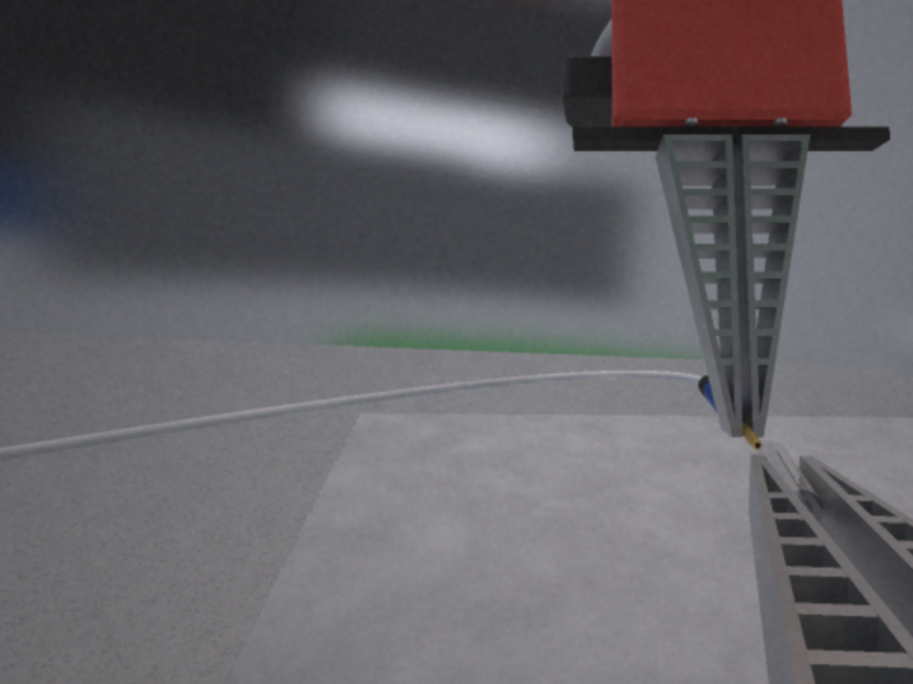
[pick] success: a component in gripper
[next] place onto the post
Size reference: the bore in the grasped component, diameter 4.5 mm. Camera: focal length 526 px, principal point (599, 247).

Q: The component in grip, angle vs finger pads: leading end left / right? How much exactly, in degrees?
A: 5 degrees right

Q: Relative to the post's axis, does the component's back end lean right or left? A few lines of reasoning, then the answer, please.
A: Leading end at (772, 457)
10 mm back along its center line: (780, 471)
If it were straight, that would be at (784, 471)
The difference has a component of 3.7 px left
At about 3.41 px/mm, that's 3.7 / 3.41 = 1.1 mm
Its back end leans asin(1.1 / 10) = 6° that way, so its leading end points right
=> left

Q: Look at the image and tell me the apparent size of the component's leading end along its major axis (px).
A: 33

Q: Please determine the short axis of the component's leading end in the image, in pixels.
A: 31

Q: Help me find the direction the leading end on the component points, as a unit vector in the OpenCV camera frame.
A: [0.10, -0.01, 1.00]

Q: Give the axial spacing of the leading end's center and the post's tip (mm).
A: 11.7

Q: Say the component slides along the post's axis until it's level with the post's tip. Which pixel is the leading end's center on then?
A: (760, 443)
